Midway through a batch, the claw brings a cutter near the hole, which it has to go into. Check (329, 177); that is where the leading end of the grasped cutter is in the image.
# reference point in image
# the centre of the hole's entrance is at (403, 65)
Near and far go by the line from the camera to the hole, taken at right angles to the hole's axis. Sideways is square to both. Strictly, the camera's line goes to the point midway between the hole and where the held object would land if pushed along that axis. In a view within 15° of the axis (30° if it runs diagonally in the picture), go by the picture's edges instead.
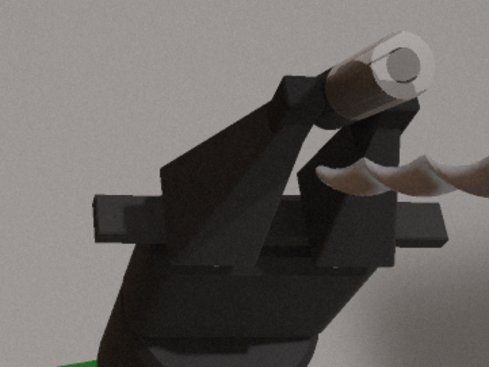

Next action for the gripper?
Tilt the cutter's tail end 9° up in the image and 6° towards the camera, pivoting on its leading end. Move the cutter 14.9 mm up in the image and 23.4 mm away from the camera. Then push it straight in.

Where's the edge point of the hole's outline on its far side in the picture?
(419, 59)

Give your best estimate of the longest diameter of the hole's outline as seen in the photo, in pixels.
37 px

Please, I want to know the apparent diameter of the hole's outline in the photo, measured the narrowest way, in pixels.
34 px

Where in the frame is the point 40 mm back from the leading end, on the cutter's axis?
(468, 175)

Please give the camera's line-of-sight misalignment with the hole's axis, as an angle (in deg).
29°

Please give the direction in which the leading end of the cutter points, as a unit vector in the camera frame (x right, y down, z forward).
[-0.34, -0.07, 0.94]

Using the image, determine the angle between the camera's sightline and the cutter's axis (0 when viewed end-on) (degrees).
31°

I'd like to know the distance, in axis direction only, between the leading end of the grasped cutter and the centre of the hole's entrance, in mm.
0.8 mm

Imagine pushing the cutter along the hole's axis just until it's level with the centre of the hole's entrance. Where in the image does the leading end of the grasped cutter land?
(328, 177)
